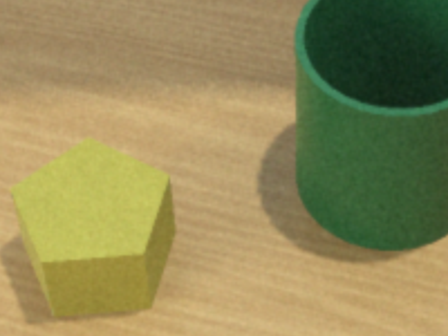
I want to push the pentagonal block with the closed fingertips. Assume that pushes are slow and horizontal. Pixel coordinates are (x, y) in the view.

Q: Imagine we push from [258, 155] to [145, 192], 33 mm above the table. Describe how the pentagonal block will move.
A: It slides along with almost no turn.
